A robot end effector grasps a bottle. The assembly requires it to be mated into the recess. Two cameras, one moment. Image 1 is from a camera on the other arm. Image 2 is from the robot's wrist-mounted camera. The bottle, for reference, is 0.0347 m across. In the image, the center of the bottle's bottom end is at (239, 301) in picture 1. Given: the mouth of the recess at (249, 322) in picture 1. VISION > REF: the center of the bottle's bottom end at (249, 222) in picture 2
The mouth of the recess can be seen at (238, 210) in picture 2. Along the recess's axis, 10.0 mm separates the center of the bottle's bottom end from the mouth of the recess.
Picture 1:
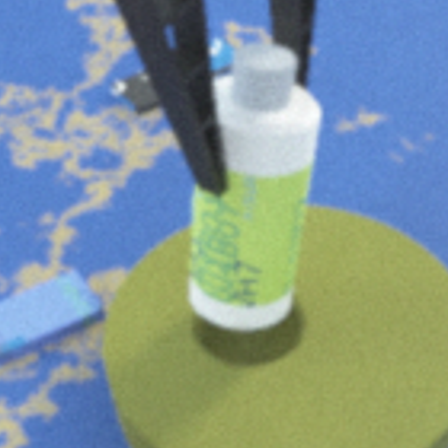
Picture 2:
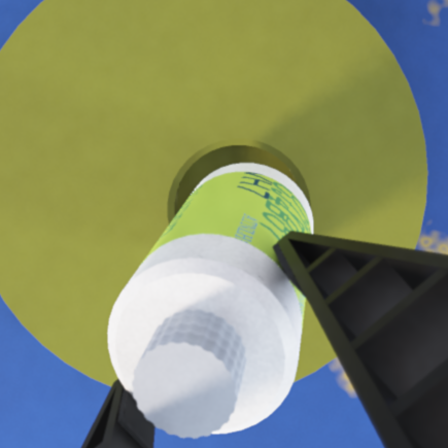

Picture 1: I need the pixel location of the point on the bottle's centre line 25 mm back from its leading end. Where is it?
(246, 239)

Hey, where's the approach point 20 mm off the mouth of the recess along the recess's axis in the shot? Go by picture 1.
(247, 283)

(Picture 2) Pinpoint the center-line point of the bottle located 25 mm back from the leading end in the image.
(235, 256)

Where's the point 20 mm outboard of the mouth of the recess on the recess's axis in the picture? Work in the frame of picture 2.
(240, 223)

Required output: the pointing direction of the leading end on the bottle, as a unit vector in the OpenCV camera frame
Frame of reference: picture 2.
[0.22, -0.25, 0.94]

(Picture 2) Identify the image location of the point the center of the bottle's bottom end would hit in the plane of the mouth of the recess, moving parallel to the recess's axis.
(247, 216)

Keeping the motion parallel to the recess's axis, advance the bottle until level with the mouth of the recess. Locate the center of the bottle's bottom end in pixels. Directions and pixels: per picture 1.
(240, 320)

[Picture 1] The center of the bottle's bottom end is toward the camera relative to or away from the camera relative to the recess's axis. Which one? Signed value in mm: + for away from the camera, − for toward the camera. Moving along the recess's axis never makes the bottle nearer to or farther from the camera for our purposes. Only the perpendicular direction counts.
1.1

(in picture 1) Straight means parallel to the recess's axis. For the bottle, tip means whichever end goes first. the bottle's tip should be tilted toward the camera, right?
no

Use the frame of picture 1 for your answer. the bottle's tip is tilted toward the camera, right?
yes

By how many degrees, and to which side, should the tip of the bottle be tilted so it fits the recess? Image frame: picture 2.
9° to the left

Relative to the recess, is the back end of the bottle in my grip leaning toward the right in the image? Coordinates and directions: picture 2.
No
